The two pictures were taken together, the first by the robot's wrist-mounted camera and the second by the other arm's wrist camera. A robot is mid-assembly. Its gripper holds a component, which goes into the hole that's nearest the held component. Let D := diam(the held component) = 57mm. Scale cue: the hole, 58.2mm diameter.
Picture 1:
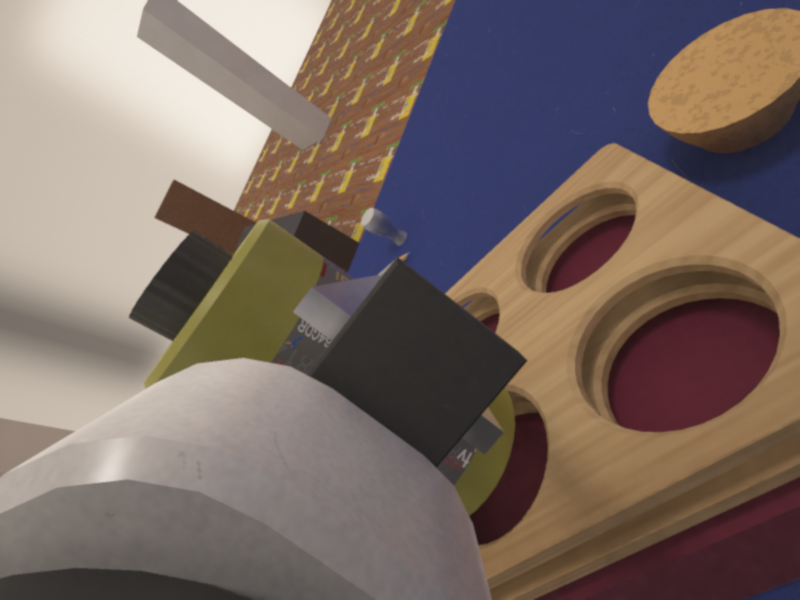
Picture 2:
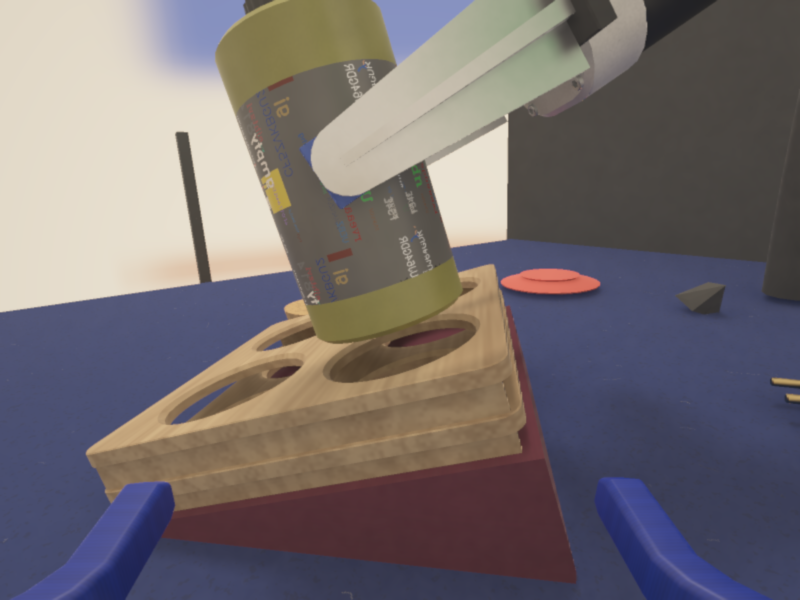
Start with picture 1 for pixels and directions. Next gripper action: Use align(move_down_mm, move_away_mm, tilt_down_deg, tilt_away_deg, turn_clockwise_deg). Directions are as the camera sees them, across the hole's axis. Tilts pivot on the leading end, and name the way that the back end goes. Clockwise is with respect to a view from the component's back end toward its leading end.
align(0.0, 0.0, 0, 0, 0)
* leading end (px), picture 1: (456, 445)
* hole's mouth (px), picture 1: (478, 458)
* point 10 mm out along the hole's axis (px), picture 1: (460, 447)
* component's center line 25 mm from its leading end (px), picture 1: (404, 415)
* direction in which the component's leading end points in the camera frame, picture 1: [0.76, 0.54, 0.36]
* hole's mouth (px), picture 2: (400, 343)
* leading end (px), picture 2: (390, 314)
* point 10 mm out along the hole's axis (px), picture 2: (392, 319)
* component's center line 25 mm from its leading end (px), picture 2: (369, 251)
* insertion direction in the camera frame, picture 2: [0.30, 0.93, 0.19]
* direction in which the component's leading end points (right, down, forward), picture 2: [0.30, 0.93, 0.19]
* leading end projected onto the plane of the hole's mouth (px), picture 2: (400, 343)
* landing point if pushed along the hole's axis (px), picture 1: (478, 458)
